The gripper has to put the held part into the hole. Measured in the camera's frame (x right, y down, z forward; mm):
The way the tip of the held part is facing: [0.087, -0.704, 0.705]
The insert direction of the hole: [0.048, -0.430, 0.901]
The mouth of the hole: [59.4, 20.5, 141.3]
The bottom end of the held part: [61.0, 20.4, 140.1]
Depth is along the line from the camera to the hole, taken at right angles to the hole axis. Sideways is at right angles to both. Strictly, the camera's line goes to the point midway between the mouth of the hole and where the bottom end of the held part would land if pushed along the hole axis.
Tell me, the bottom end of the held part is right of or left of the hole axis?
right
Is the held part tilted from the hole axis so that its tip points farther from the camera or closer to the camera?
closer
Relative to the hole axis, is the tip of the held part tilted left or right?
right
